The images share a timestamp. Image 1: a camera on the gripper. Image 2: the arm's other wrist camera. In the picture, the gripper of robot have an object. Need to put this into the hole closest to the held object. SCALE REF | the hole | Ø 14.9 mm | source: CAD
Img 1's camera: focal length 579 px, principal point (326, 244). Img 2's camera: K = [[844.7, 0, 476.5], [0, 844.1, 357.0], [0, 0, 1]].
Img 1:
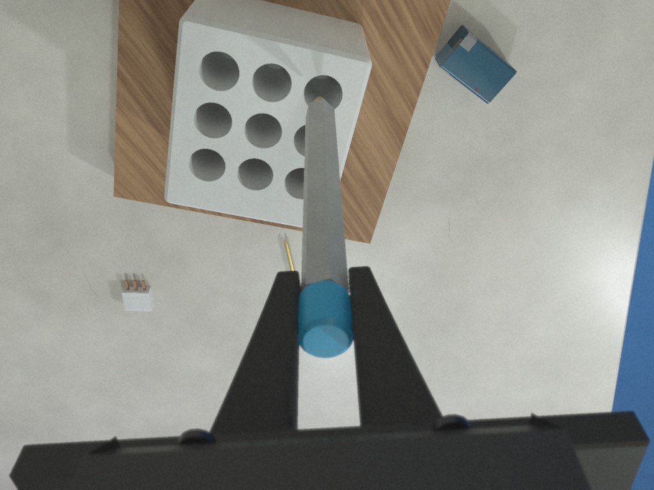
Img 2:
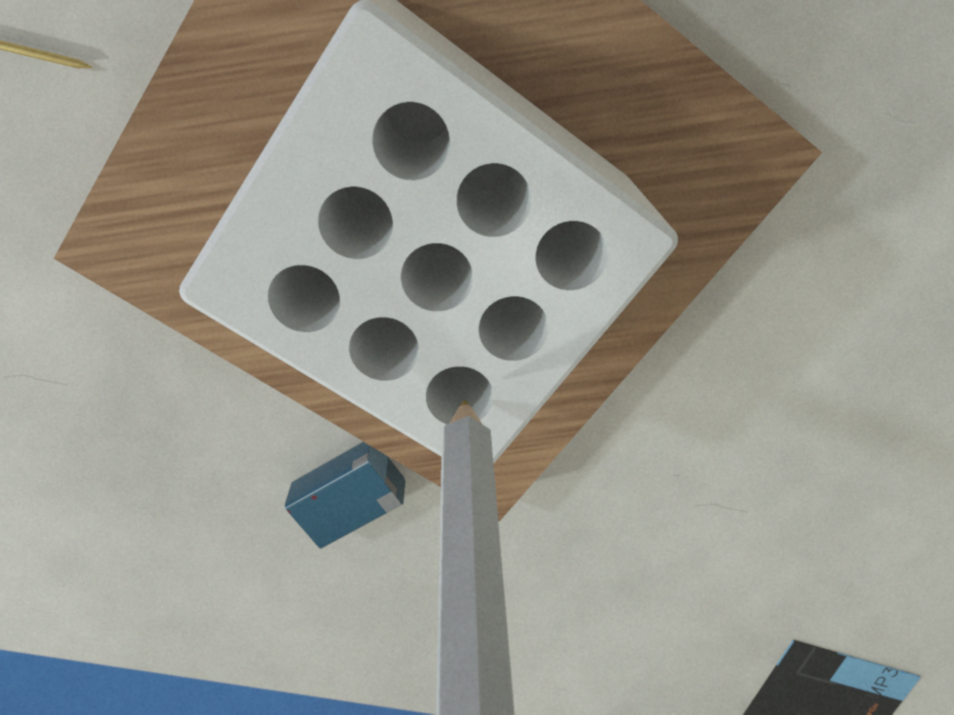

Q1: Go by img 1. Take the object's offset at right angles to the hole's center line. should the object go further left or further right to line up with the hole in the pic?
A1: further right
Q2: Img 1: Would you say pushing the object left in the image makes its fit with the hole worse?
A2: Yes
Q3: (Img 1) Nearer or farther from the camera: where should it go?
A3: farther
